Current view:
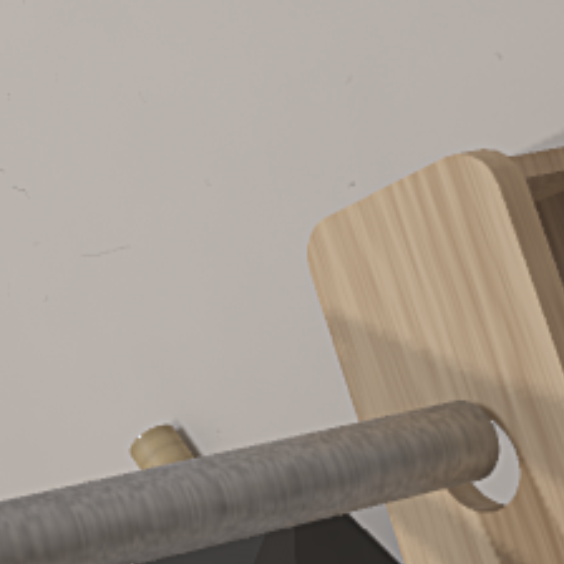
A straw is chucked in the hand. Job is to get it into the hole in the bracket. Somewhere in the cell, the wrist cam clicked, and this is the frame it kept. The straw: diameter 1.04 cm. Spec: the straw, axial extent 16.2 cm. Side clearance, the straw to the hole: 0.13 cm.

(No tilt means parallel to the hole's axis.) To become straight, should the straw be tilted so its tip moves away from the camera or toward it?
It should be tilted so its tip moves away from the camera.
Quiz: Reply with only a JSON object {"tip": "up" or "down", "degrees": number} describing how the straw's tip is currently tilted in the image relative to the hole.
{"tip": "down", "degrees": 2}
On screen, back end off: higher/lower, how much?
Higher, 2°
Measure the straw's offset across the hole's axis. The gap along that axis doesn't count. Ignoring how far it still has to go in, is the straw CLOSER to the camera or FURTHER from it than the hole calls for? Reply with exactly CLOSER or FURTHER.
CLOSER
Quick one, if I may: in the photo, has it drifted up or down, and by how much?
Up, 2.9 mm
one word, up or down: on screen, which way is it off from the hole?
up
